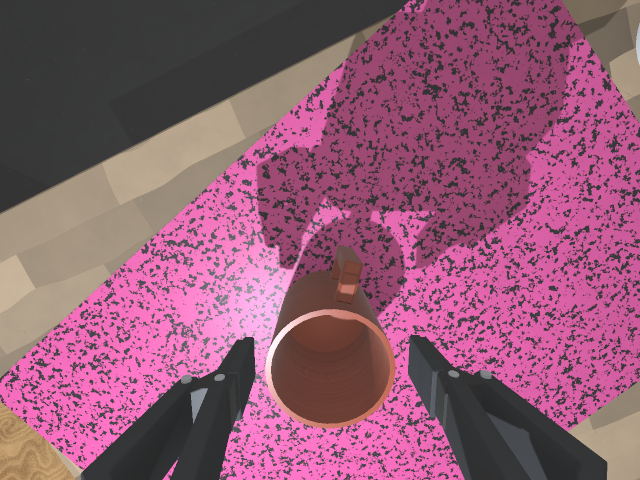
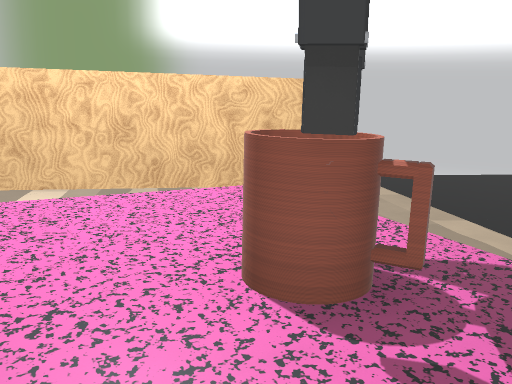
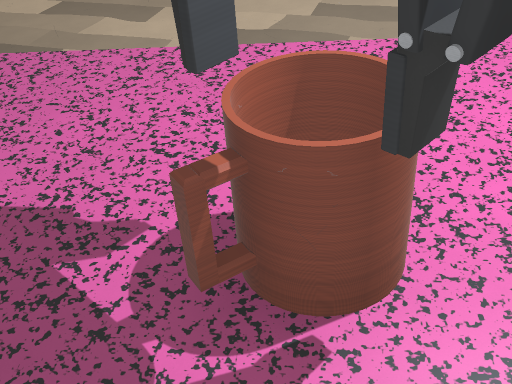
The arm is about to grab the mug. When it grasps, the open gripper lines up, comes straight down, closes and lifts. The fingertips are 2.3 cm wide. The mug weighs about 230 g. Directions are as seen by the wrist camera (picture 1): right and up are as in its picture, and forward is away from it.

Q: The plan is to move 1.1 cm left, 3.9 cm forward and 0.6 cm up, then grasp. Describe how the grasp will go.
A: A finger hits the mug on the way in.

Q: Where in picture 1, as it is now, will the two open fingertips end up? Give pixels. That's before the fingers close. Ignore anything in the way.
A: (252, 327) and (378, 325)

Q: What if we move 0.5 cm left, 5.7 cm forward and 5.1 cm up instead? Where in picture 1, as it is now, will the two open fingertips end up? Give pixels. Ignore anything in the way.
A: (265, 263) and (381, 262)

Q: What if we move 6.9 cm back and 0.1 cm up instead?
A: (212, 429) and (465, 424)

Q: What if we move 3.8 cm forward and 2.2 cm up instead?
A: (266, 306) and (392, 304)

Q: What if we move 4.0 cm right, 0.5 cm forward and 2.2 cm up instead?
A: (322, 317) and (470, 316)

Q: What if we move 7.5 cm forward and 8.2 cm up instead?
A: (274, 226) and (382, 225)

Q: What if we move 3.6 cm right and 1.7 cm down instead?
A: (314, 384) and (468, 382)

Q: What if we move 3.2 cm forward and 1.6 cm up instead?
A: (265, 316) and (395, 315)

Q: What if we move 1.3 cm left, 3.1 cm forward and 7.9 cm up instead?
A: (245, 228) and (376, 227)
